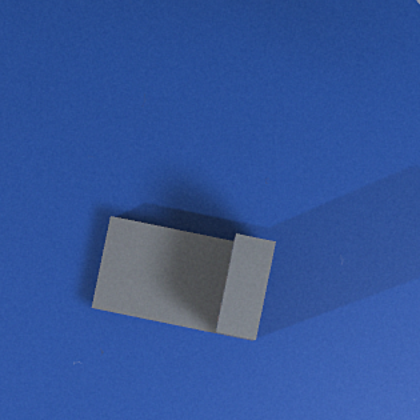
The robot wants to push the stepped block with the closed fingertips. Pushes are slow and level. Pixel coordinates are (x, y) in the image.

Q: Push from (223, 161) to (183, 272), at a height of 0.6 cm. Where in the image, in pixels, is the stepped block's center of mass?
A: (209, 283)

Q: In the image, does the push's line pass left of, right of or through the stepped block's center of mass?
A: Left of it

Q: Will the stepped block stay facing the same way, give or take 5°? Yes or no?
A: No
